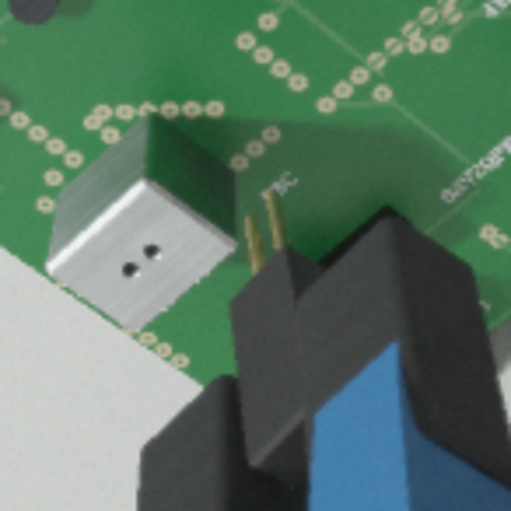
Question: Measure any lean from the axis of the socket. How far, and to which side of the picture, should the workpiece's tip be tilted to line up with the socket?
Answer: 5° to the right
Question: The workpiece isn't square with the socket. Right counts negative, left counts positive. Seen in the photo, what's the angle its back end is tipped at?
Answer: -5°
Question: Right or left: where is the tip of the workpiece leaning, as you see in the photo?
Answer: left
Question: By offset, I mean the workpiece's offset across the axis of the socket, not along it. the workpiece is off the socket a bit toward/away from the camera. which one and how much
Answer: toward, 9 mm
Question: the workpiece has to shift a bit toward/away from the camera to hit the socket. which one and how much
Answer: away, 9 mm
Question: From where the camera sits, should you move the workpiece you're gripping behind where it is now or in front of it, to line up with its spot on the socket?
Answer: Behind
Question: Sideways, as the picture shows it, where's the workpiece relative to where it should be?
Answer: Too far right
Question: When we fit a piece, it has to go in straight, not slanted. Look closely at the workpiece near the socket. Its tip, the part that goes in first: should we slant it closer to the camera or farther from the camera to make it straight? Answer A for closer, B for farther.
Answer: A
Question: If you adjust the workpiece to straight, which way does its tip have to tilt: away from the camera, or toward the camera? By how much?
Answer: Toward the camera, 2 degrees
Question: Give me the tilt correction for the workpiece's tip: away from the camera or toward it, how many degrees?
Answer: Toward the camera, 2°
